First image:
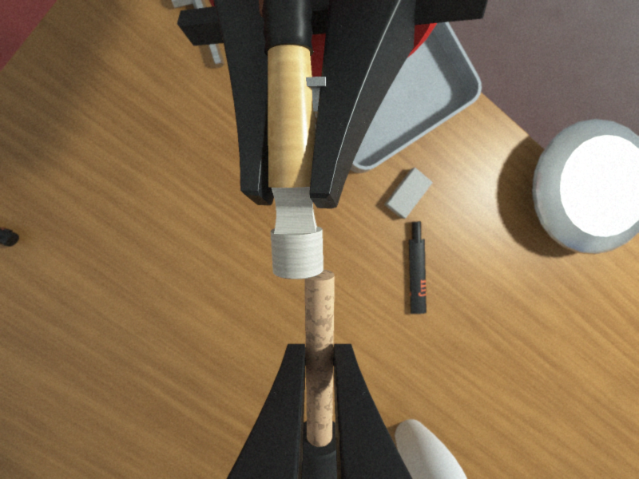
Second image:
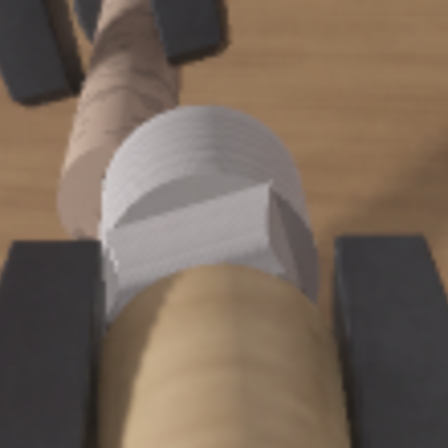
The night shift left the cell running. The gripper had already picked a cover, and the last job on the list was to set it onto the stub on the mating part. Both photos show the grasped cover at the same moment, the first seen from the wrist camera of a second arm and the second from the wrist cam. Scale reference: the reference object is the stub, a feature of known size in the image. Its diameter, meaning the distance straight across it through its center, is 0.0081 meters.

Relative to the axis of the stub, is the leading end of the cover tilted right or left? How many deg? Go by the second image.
3° left
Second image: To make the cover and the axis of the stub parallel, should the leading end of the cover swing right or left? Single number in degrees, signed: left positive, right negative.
-3
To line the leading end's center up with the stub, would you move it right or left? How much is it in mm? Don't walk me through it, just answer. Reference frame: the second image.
6 mm left
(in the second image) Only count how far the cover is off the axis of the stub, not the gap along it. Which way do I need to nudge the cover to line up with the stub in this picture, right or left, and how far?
Left, 6 mm
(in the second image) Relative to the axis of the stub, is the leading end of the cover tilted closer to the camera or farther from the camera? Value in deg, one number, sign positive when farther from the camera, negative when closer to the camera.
-3
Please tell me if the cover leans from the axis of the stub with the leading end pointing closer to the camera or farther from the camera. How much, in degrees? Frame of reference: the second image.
3° closer
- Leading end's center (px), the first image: (298, 270)
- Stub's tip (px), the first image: (319, 274)
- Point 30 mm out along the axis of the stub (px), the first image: (319, 161)
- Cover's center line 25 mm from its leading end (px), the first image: (294, 178)
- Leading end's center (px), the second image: (202, 199)
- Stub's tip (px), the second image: (115, 201)
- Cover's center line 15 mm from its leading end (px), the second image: (211, 306)
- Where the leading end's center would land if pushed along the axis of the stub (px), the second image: (202, 196)
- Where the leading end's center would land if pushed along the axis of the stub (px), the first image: (298, 272)
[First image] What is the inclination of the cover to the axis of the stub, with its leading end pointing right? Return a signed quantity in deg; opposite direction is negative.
1
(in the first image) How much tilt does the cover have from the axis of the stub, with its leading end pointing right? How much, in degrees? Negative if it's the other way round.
1
